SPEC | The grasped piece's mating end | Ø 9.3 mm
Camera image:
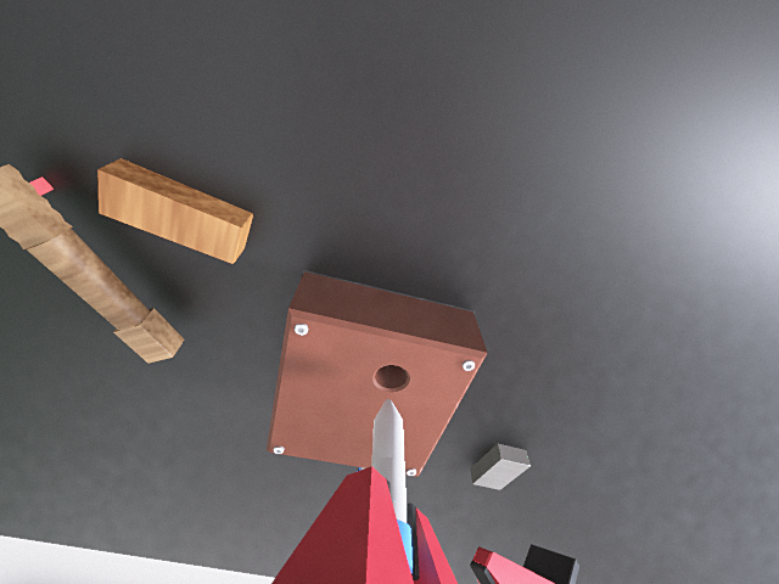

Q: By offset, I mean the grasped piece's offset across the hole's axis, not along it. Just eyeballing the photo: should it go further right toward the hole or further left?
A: It should go further right.
